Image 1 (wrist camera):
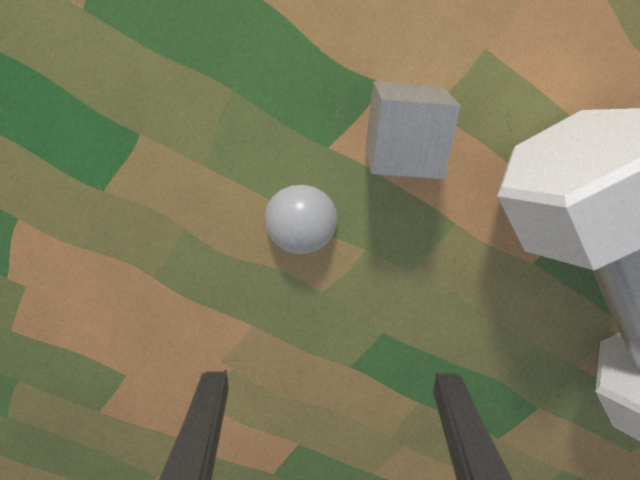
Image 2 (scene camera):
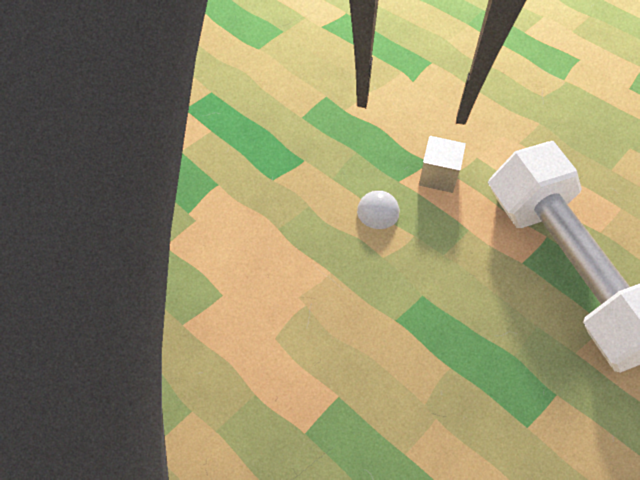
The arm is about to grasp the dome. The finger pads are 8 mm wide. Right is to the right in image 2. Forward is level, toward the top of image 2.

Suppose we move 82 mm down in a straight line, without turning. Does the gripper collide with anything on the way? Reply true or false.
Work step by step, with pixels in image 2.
Path of the gripper's tip: [411, 112] to [397, 185]
Height above the table: 117 mm to 35 mm
Nothing is in the way.
Answer: false
